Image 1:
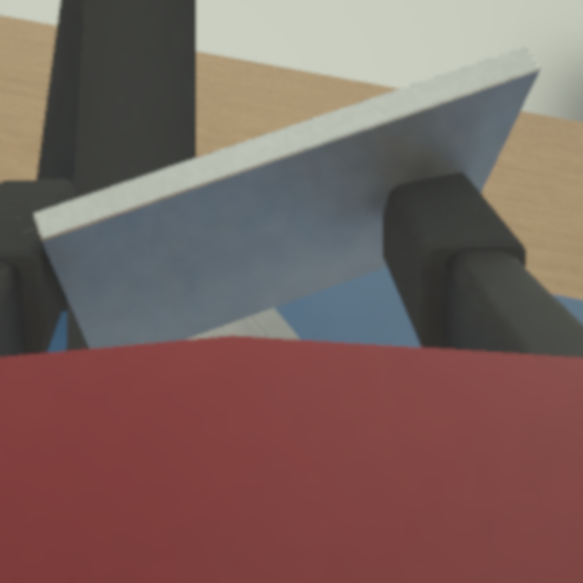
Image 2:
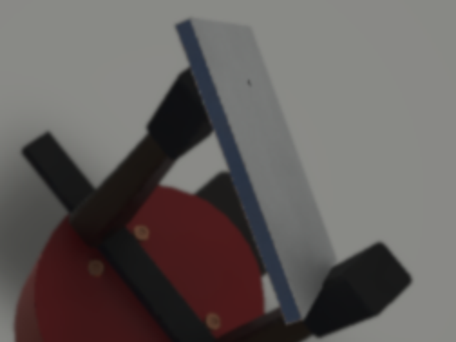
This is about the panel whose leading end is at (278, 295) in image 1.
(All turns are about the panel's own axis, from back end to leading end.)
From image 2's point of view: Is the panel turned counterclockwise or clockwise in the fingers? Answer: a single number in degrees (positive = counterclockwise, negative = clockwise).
-20
